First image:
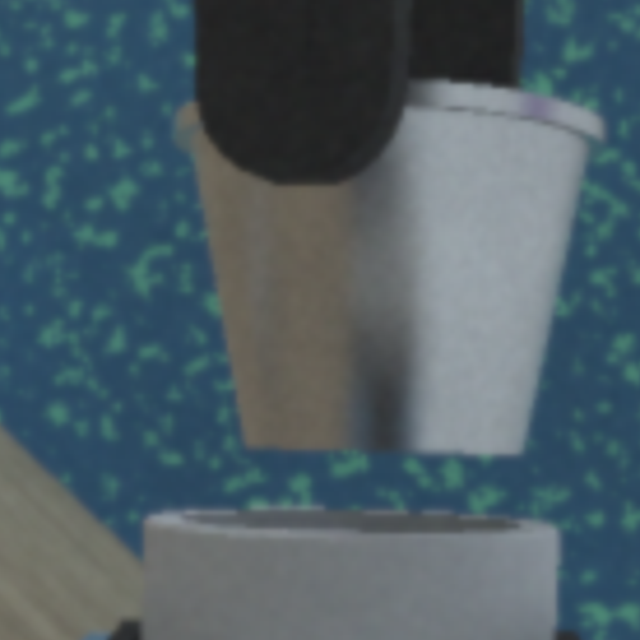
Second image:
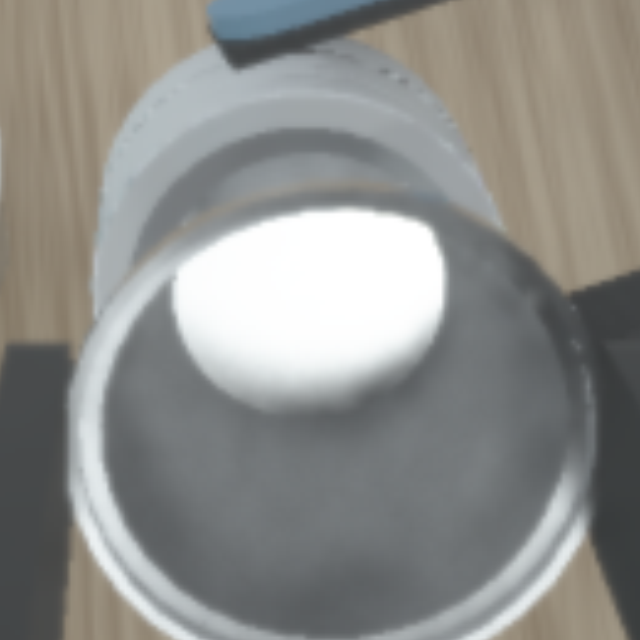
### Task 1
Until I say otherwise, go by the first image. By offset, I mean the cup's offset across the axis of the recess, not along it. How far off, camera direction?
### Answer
0.9 mm too close to the camera.
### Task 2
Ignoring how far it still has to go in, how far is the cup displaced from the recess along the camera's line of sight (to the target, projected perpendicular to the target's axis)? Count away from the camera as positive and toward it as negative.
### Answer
-0.9 mm
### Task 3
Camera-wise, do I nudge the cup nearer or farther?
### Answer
farther
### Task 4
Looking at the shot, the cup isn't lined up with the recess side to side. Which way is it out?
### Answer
Right
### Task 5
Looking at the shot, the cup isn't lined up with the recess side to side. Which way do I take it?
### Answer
Left
